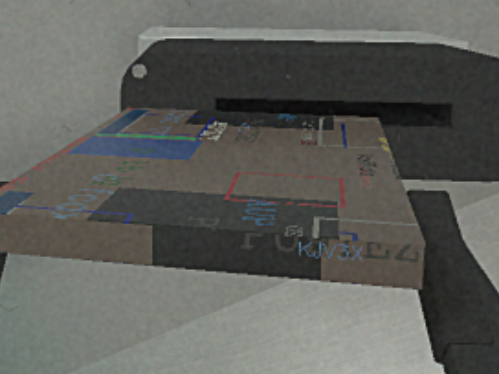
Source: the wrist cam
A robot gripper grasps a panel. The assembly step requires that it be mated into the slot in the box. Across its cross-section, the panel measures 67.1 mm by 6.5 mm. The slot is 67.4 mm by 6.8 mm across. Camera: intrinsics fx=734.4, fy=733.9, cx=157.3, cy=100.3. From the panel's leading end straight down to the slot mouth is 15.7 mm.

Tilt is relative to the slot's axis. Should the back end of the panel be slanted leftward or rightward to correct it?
It should be slanted rightward.
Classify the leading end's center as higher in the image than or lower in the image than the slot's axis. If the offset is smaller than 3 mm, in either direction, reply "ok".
ok
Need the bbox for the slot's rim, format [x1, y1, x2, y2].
[215, 98, 453, 127]
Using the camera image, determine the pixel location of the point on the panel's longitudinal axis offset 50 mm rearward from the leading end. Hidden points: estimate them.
(222, 169)
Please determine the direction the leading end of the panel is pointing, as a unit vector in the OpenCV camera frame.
[0.22, -0.16, 0.96]
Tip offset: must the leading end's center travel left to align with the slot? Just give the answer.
No
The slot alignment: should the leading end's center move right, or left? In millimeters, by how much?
Right, 25.0 mm
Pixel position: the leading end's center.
(248, 124)
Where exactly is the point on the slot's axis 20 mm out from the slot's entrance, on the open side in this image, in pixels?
(345, 126)
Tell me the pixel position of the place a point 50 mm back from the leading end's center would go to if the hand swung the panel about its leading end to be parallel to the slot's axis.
(261, 169)
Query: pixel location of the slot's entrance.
(332, 113)
